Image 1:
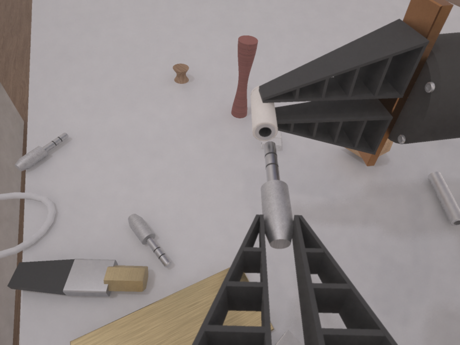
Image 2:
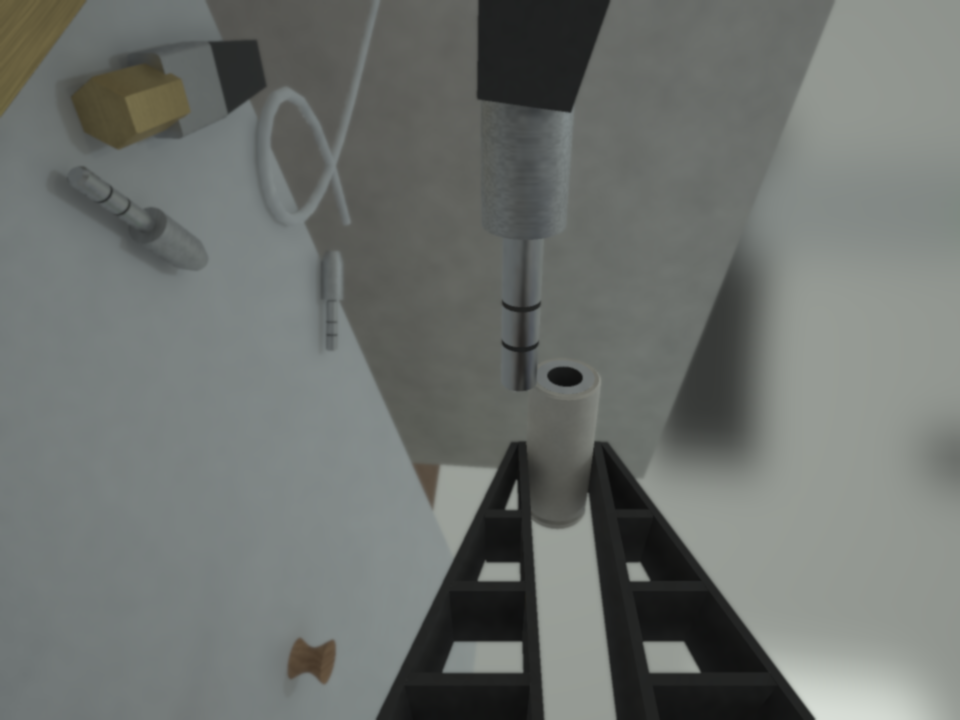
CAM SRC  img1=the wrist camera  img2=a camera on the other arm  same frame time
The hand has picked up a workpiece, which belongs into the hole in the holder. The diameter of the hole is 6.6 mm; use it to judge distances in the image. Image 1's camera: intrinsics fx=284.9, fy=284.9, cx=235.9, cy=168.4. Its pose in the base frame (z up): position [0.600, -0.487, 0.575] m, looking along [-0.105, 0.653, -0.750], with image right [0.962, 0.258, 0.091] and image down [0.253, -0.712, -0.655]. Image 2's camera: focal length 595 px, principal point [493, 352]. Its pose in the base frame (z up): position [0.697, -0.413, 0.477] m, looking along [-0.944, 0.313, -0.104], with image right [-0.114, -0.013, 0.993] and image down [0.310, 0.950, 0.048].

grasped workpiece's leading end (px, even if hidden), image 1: [269, 144]
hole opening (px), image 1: [265, 132]
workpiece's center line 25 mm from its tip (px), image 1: [273, 180]
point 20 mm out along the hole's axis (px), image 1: [267, 160]
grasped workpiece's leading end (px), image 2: [518, 385]
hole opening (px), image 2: [565, 376]
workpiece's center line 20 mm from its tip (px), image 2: [521, 283]
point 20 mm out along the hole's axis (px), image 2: [573, 276]
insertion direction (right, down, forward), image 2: [0.00, 0.84, 0.54]
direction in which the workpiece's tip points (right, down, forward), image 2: [0.00, 0.84, 0.54]
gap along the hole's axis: 0.2 mm
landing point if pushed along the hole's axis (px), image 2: [518, 385]
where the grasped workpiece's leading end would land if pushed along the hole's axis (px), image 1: [269, 144]
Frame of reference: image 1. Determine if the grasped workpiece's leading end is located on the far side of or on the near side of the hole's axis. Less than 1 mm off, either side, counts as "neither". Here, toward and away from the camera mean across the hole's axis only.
far side
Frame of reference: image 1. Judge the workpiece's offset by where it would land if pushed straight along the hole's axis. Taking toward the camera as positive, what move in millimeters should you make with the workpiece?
8.8 mm
